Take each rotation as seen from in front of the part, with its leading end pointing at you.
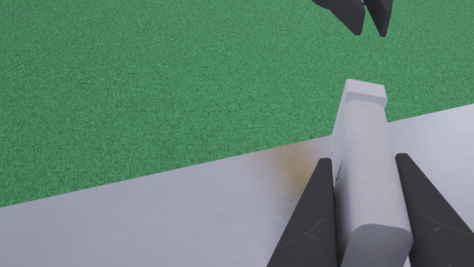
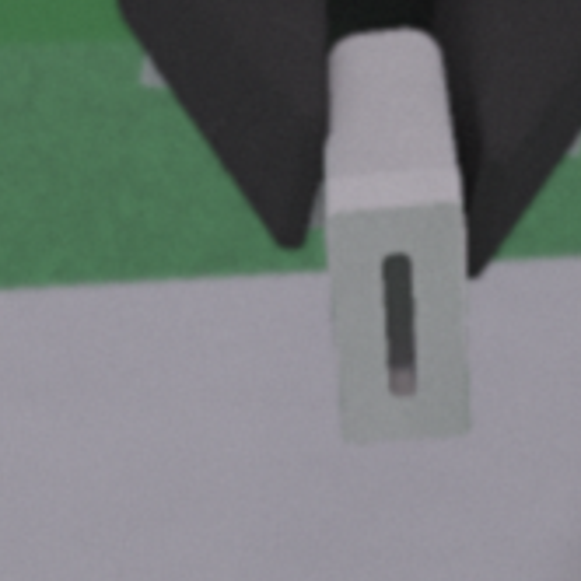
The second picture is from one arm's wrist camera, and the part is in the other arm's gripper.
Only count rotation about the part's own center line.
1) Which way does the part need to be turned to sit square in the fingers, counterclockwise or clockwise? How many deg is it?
clockwise, 16°
